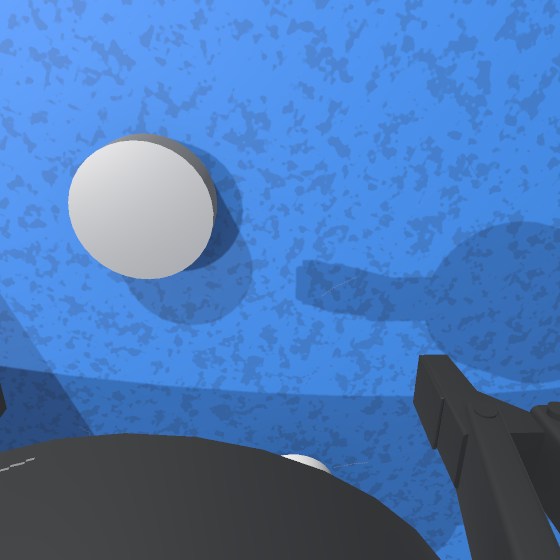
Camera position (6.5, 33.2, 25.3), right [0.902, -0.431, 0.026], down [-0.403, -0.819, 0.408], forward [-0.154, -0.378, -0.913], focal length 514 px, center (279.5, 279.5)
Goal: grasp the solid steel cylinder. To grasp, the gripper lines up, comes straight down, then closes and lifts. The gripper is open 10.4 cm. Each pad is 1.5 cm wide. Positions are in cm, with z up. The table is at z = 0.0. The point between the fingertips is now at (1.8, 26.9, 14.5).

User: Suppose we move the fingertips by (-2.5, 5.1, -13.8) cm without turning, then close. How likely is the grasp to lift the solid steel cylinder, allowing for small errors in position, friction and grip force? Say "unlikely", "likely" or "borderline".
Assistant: unlikely

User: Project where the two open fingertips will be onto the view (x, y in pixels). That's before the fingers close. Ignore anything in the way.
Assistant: (26, 147) and (250, 147)
